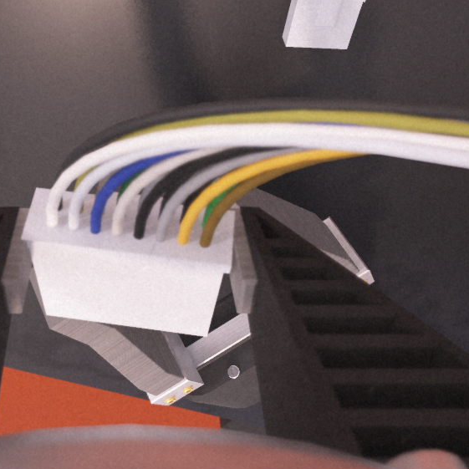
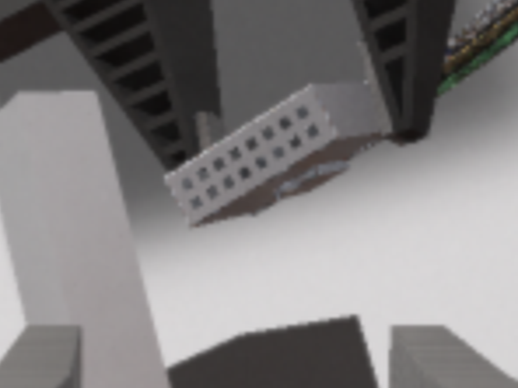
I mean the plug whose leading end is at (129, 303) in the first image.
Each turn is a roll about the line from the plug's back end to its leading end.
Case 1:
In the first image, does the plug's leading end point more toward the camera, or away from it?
Away
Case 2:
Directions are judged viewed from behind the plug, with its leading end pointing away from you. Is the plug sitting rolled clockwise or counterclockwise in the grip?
Clockwise
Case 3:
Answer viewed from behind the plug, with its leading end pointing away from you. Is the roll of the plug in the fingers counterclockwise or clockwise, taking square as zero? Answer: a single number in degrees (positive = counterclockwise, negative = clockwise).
-9
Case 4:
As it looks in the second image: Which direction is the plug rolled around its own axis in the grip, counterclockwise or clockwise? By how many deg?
9° counterclockwise
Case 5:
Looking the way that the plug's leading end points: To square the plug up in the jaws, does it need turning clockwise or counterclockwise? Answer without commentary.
Counterclockwise
